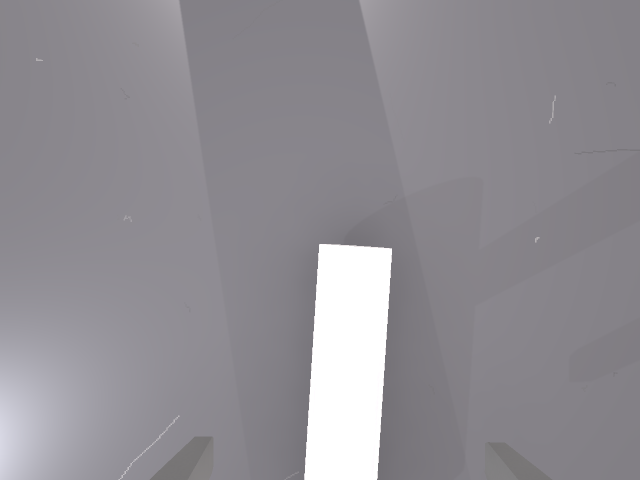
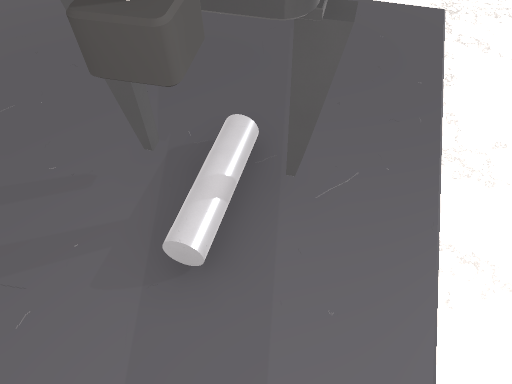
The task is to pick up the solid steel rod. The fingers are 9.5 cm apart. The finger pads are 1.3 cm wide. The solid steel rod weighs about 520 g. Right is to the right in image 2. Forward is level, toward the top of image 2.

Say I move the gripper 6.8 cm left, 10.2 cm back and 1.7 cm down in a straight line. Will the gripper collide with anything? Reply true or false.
false
